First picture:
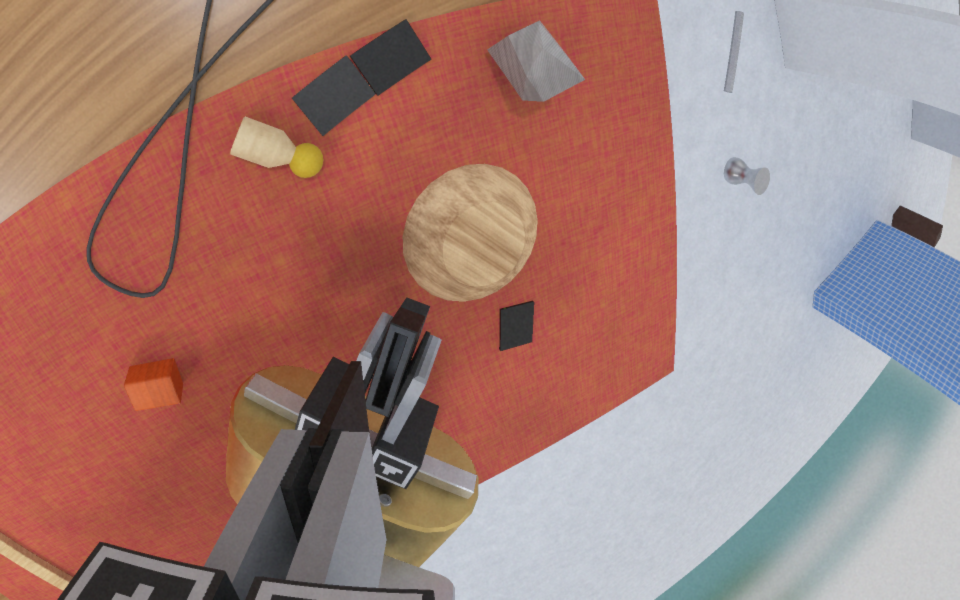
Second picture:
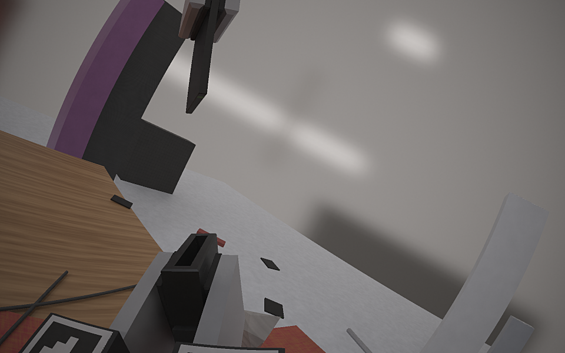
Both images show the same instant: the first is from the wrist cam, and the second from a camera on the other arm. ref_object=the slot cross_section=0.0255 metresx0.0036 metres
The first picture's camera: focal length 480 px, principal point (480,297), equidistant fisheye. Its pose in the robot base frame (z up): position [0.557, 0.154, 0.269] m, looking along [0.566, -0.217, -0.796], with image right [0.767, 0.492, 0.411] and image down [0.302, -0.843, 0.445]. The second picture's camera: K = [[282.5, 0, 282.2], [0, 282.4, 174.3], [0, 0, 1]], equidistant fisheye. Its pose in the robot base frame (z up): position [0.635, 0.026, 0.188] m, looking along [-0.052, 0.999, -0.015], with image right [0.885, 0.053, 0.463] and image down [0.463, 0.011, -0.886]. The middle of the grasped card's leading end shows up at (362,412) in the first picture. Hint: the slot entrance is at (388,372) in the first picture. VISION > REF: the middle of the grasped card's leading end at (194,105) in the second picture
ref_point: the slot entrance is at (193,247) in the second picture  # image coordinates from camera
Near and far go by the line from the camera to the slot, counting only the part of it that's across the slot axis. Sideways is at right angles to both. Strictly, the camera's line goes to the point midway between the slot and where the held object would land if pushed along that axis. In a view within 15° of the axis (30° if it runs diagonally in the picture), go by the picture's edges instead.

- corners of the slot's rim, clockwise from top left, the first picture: (395,332), (407,337), (382,409), (371,405)
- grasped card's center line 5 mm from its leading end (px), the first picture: (358,424)
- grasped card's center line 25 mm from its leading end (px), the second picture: (204,28)
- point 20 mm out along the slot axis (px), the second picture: (187,169)
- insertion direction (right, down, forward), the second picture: [0.04, 1.00, 0.06]
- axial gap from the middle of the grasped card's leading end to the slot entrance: 38 mm
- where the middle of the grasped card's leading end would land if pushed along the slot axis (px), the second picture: (201,237)
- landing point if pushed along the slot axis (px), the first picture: (399,343)
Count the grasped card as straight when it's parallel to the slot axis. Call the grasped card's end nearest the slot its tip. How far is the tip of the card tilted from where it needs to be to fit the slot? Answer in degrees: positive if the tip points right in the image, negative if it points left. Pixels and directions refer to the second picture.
-6°
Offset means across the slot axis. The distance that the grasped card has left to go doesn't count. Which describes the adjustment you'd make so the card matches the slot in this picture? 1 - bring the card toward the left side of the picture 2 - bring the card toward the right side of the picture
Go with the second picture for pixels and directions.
1
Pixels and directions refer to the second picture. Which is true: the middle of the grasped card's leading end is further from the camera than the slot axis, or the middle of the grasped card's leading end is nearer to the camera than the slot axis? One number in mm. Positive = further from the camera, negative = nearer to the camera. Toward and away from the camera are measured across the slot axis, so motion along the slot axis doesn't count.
10
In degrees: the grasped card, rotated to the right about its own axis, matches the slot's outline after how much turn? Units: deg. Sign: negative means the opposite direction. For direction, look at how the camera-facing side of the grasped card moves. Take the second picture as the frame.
-21
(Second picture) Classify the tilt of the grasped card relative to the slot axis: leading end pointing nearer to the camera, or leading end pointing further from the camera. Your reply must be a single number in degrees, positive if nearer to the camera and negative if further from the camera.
3
